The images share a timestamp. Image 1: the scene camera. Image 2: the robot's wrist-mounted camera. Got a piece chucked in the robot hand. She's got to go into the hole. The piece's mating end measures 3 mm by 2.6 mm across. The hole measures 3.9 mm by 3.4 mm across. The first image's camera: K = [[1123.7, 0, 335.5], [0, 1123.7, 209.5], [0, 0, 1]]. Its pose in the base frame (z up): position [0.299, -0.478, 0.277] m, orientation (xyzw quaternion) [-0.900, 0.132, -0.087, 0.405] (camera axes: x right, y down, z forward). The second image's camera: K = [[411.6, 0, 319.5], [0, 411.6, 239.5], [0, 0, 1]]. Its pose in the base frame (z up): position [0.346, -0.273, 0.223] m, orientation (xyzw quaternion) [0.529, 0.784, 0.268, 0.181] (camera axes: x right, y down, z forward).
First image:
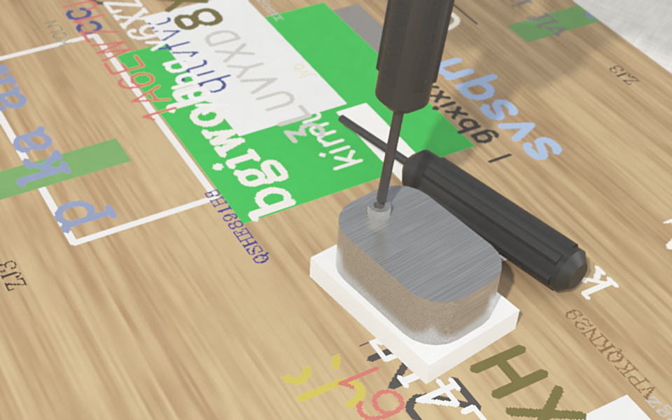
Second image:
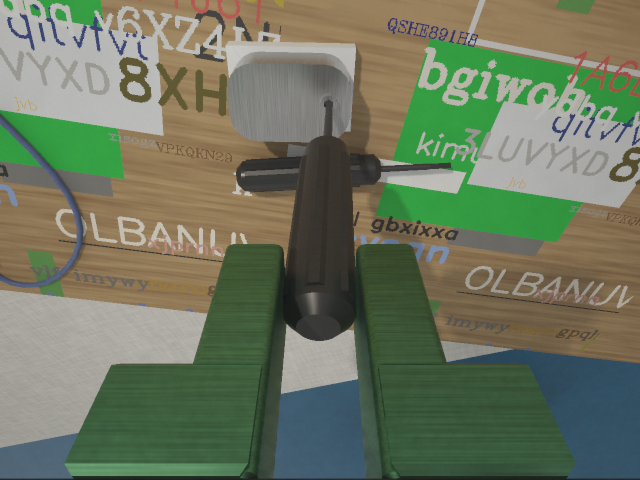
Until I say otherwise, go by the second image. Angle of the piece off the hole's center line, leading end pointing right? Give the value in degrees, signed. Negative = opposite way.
2
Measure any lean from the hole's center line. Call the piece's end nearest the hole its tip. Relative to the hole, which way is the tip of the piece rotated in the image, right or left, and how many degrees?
Right, 2 degrees
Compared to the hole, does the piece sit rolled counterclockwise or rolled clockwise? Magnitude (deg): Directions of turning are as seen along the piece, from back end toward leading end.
Can't tell exactly from this view: somewhere between 15 degrees clockwise and 13 degrees counterclockwise. I'd look again from closer, or from another side.
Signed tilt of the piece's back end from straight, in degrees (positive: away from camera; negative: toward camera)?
+4°
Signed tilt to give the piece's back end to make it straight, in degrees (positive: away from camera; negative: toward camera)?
-4°
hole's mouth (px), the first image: (379, 204)
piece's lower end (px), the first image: (381, 200)
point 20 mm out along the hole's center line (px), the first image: (384, 150)
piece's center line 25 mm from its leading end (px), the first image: (394, 131)
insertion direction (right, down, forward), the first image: [-0.05, 0.75, 0.66]
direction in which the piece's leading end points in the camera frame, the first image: [-0.13, 0.76, 0.64]
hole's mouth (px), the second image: (328, 104)
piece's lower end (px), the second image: (329, 107)
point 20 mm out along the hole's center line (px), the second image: (329, 124)
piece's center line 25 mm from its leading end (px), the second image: (327, 138)
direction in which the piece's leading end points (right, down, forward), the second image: [0.04, -0.67, 0.74]
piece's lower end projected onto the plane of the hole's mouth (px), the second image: (329, 106)
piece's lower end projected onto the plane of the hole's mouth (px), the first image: (380, 203)
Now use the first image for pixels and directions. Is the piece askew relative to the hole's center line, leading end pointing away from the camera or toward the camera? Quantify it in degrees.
1 degree toward
